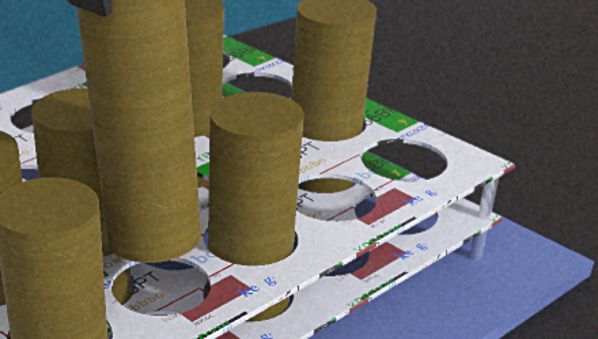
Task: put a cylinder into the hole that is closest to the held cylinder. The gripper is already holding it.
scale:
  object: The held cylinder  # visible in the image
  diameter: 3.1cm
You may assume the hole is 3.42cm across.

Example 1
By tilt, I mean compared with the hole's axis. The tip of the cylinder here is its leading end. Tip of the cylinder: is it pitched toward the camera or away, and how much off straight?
Toward, 3°
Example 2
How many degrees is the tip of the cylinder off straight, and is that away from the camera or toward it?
3°, toward the camera
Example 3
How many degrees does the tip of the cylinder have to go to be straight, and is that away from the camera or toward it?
3°, away from the camera
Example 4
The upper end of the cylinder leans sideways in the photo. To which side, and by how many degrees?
Left, 4°
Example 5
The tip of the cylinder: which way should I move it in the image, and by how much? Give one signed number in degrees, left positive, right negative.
4°
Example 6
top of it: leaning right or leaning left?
left
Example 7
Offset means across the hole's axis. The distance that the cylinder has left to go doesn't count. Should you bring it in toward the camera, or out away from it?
In toward the camera
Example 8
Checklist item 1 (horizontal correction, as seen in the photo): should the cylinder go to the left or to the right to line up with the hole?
Right
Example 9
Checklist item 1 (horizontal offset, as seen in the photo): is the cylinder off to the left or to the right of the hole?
Left
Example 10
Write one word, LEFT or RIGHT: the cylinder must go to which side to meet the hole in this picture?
RIGHT
